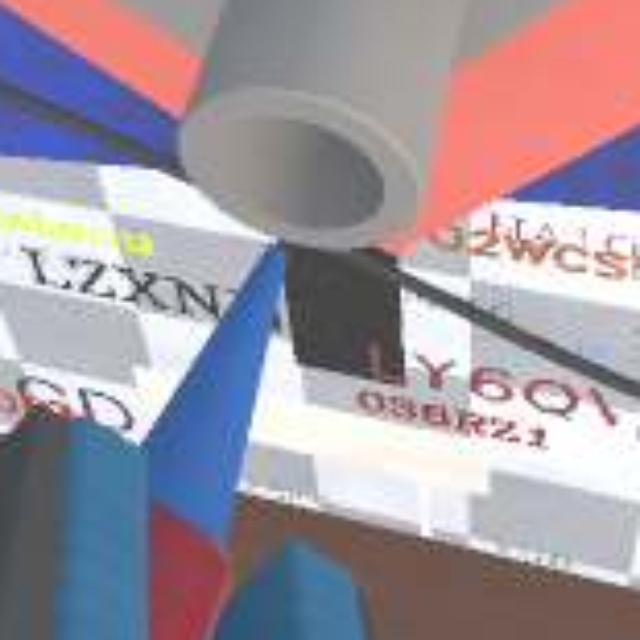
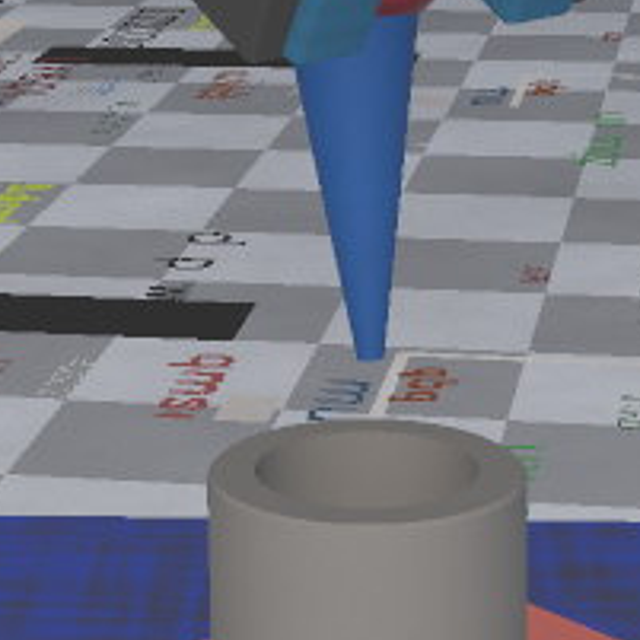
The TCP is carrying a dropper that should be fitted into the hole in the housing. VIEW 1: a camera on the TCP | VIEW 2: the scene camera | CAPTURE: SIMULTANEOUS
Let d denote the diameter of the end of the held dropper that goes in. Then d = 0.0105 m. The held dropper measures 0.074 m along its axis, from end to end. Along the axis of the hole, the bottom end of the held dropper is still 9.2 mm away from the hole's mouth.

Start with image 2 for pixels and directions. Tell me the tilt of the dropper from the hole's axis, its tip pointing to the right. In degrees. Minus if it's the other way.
3

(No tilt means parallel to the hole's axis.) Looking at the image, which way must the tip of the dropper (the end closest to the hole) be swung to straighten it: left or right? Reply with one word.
left

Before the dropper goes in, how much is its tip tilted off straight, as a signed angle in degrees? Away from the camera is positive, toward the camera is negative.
-8°

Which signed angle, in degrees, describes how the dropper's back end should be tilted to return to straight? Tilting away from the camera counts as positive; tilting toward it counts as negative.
-8°
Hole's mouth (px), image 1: (296, 175)
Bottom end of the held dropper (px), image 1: (277, 250)
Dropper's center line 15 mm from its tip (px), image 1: (217, 396)
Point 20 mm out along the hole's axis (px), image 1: (244, 355)
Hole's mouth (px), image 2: (366, 468)
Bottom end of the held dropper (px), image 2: (370, 358)
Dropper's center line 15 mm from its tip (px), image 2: (359, 168)
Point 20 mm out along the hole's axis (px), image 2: (363, 223)
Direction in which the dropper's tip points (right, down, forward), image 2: [0.06, 1.00, 0.08]
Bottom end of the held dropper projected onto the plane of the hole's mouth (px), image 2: (371, 470)
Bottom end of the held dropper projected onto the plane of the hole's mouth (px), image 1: (299, 172)
